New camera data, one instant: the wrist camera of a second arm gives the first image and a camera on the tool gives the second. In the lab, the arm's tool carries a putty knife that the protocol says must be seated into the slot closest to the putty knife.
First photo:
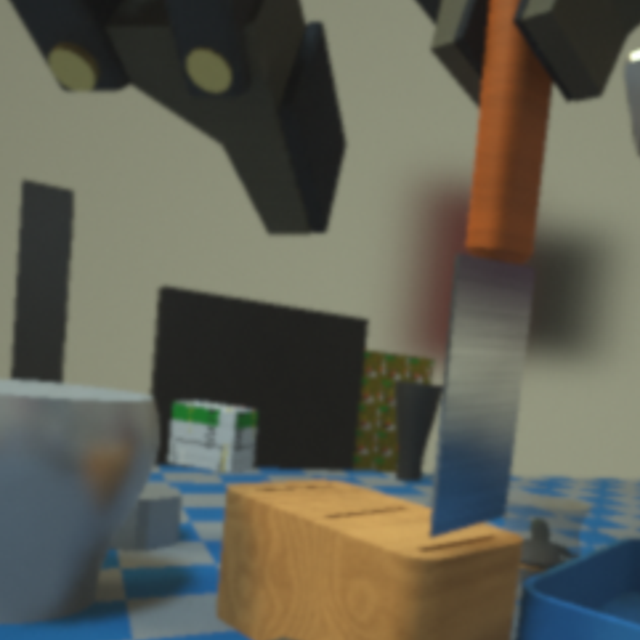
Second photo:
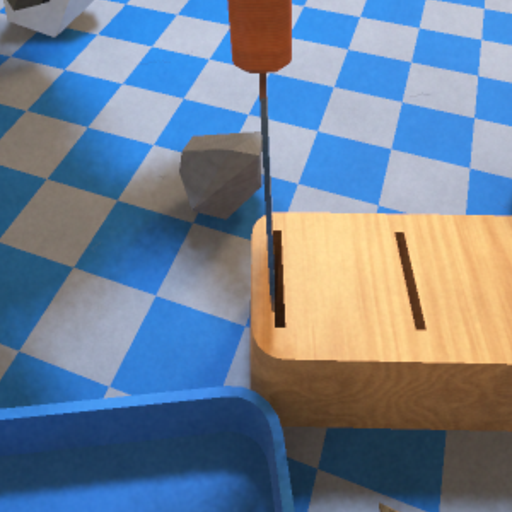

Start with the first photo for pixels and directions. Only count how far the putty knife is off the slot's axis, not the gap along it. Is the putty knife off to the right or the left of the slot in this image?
The right
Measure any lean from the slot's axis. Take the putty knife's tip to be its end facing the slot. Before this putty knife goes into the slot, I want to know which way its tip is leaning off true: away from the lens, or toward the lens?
Away from the lens
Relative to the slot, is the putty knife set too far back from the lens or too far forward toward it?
Too far forward toward the lens, 1 mm.
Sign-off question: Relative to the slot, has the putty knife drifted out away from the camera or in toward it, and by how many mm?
In toward the camera, 1 mm
